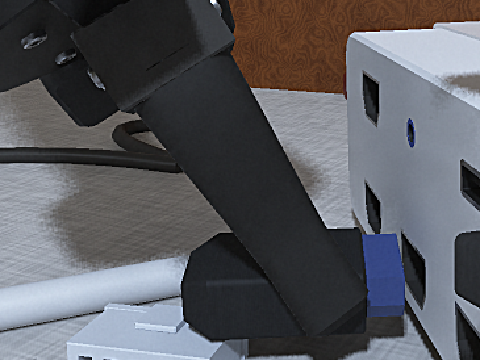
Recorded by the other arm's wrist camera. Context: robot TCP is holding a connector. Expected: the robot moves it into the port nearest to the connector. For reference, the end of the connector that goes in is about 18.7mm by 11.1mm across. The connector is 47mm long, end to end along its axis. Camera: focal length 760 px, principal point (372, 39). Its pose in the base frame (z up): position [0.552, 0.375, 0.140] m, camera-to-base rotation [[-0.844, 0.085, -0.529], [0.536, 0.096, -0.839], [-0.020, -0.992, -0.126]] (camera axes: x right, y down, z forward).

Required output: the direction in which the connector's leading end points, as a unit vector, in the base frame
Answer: [-0.88, 0.48, -0.01]

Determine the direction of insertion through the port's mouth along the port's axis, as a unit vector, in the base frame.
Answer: [-0.94, 0.33, 0.00]

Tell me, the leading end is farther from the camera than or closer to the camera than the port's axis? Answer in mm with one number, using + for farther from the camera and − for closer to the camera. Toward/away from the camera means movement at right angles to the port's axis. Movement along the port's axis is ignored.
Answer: -2.1

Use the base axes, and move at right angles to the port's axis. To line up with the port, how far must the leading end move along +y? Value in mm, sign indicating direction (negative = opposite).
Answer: -2.2

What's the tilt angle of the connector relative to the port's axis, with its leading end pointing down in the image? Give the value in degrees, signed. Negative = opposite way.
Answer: 4

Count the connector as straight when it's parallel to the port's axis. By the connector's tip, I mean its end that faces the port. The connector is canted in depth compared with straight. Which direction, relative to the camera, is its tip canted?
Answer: Toward the camera

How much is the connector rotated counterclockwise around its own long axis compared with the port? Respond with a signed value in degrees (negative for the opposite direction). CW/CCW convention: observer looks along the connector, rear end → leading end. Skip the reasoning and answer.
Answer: -7
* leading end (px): (400, 276)
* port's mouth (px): (412, 269)
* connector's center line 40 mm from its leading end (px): (219, 283)
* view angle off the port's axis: 76 degrees
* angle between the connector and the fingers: 58 degrees
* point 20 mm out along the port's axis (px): (326, 280)
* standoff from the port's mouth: 3.5 mm
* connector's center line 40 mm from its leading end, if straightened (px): (218, 298)
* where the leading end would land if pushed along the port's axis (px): (415, 274)
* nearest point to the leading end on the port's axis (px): (397, 271)
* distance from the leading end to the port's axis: 2.4 mm
